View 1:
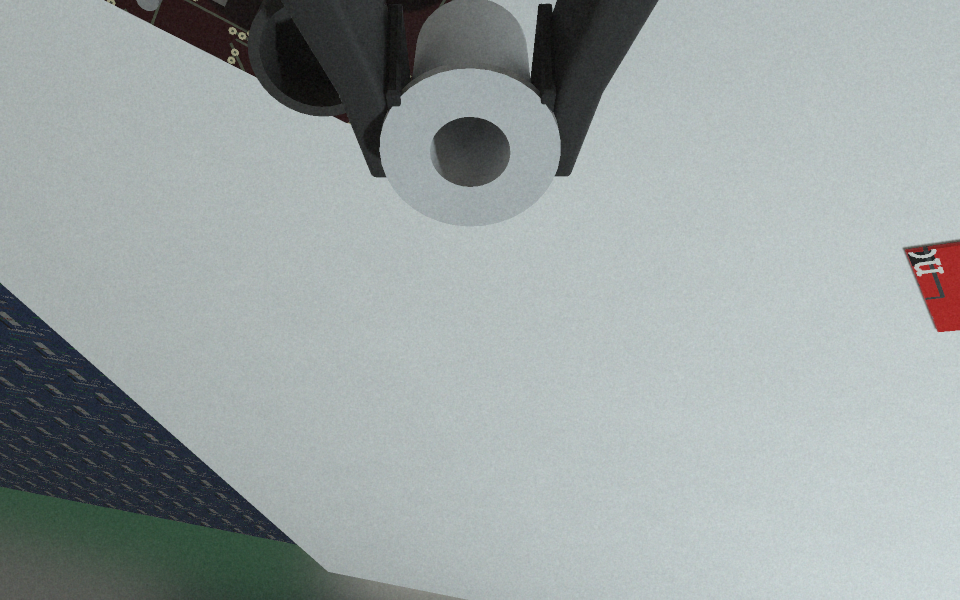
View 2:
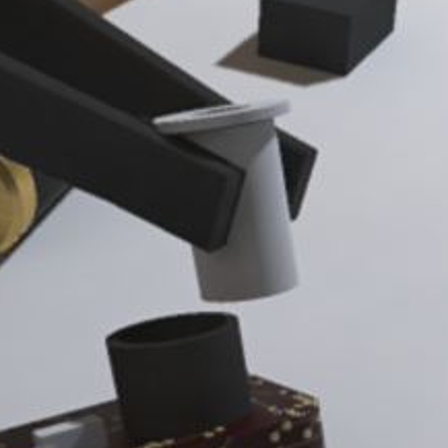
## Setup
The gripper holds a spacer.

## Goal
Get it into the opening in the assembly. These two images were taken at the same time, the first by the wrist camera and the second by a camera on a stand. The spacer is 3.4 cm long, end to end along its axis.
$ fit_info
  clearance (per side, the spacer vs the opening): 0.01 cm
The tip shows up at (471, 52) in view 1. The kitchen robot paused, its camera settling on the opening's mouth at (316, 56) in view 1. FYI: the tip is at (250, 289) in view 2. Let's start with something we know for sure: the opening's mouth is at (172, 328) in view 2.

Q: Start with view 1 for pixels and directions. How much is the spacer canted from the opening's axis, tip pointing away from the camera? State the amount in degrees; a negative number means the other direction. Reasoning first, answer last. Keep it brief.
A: Tip at (471, 52)
30 mm back along its center line: (470, 139)
If it were straight, that would be at (472, 140)
The difference has a component of 0.2 px toward the camera
At about 5.93 px/mm, that's 0.2 / 5.93 = 0.0 mm
Its tail end leans asin(0.0 / 30) = 0° that way
Answer: 0

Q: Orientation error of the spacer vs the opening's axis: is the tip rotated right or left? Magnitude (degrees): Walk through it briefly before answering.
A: Tip at (471, 52)
30 mm back along its center line: (470, 139)
If it were straight, that would be at (472, 140)
The difference has a component of 2.1 px left
At about 6.69 px/mm, that's 2.1 / 6.69 = 0.3 mm
Its tail end leans asin(0.3 / 30) = 1° that way, so its tip points right
Answer: Right, 1°

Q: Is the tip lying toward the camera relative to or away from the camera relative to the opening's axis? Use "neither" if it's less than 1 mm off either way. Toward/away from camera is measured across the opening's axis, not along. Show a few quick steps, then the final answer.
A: View 1: tip at (471, 52), opening at (316, 56)
View 2: tip at (250, 289), opening at (172, 328)
Let g be the gap along the axis, d the offset away from view 1's camera, and s the offset to the right in view 1
s ≈ 26.7 mm
In view 1 it looks -9.9 mm out along the axis: 0.45 g + 0.88 d - 0.17 s = -9.9
In view 2 it looks 4.9 mm out along the axis: 0.98 g - 0.16 d + 0.14 s = 4.9
Solving: g = 0.2 mm, d = -6.2 mm
Answer: Toward

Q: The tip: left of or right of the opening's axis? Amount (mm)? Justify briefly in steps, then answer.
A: Tip at (471, 52), opening at (316, 56)
Gap along the axis ≈ 0.3 mm
Pushed straight in, it lands at (471, 51)
Its miss has a component of 153.4 px right
Scale that way ≈ 5.74 px/mm
Offset = 153.4 / 5.74 = 26.7 mm
Answer: Right, 26.7 mm
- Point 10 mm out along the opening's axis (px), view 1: (307, 82)
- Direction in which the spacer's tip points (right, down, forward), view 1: [0.00, -0.65, 0.76]
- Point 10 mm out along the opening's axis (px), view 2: (161, 272)
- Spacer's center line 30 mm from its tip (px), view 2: (223, 131)
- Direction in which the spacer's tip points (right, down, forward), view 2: [0.14, 0.92, 0.36]
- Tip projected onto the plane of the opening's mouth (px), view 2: (250, 291)
